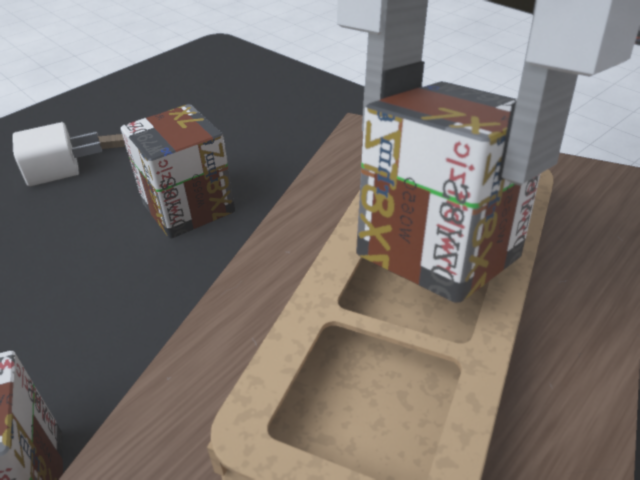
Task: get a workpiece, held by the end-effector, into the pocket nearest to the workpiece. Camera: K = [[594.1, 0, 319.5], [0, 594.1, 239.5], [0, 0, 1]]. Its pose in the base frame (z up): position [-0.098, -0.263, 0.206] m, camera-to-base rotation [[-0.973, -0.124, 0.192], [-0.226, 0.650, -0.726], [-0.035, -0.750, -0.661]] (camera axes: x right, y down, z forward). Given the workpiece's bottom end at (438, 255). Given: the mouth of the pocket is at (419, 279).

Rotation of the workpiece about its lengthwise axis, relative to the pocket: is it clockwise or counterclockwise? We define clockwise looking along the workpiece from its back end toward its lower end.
clockwise

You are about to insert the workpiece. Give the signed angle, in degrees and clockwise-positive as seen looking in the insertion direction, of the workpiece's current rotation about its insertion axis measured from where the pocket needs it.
+20°

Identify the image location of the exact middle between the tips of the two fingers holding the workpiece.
(453, 150)

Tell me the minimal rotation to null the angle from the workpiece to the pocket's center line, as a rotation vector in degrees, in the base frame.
[-12, 1, 0]

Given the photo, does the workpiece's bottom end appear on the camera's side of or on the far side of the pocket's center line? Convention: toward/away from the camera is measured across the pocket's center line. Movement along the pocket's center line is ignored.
far side

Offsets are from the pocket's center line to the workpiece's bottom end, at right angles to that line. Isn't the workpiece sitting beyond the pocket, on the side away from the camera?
Yes

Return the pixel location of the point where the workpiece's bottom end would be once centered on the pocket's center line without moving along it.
(420, 261)

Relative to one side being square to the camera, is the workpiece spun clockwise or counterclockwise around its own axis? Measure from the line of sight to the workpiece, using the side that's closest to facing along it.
clockwise

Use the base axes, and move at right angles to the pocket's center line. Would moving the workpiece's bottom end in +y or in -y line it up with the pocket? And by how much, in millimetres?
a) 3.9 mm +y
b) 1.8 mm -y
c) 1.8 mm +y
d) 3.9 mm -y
a

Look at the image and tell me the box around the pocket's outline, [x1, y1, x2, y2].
[333, 224, 498, 347]

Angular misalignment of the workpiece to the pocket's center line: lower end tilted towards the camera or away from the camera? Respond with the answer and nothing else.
towards

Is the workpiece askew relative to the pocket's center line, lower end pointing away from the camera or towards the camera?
towards

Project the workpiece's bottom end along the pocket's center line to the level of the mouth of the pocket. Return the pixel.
(436, 273)

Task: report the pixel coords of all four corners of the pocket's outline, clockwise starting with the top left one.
(378, 224), (498, 253), (469, 347), (333, 306)

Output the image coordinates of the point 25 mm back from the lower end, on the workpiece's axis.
(448, 186)

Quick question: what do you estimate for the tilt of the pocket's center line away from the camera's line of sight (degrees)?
45

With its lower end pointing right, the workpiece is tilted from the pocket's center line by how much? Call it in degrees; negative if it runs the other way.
-1

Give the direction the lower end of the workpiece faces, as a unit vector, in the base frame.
[0.01, 0.21, -0.98]
